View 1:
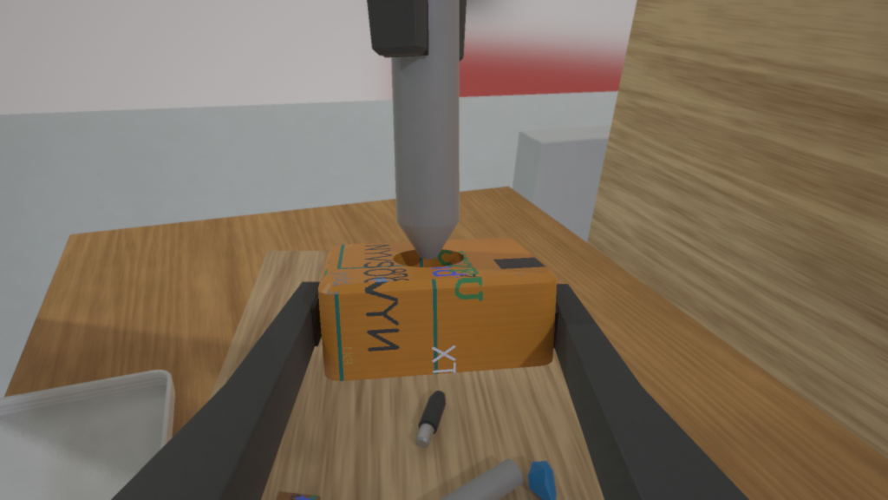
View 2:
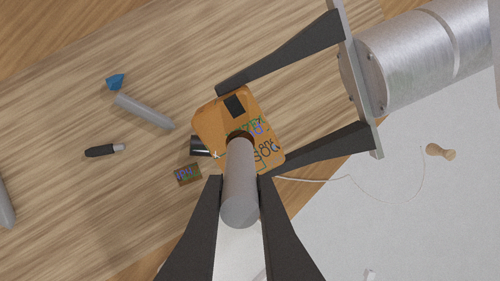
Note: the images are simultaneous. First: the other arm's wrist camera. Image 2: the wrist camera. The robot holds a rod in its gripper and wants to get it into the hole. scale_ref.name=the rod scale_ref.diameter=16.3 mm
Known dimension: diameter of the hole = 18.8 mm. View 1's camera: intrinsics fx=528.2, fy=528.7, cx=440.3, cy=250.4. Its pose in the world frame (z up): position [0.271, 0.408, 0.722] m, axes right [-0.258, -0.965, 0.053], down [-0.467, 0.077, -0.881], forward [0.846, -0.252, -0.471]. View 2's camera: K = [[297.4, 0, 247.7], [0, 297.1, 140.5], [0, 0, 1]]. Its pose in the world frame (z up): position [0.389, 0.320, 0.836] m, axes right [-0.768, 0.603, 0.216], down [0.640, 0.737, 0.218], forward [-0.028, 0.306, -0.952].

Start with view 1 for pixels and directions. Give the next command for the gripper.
It's lined up and straight, so guide it straight in.
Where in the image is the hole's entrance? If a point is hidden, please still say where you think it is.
x=428, y=257
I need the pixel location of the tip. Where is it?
x=428, y=256
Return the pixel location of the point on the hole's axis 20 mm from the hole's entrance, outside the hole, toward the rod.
x=427, y=181
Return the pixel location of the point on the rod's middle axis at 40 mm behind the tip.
x=425, y=99
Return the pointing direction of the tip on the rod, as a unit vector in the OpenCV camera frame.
[0.01, 0.97, 0.25]
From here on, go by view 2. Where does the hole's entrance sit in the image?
x=240, y=143
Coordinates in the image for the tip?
x=240, y=143
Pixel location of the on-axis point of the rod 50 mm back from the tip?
x=239, y=182
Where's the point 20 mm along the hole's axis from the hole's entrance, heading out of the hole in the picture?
x=240, y=156
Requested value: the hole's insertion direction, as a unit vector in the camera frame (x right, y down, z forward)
[-0.02, -0.37, 0.93]
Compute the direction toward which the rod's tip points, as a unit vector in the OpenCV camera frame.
[-0.02, -0.37, 0.93]
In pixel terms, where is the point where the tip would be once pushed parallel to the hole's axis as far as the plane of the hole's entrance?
x=240, y=143
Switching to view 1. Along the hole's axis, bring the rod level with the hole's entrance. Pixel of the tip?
x=428, y=257
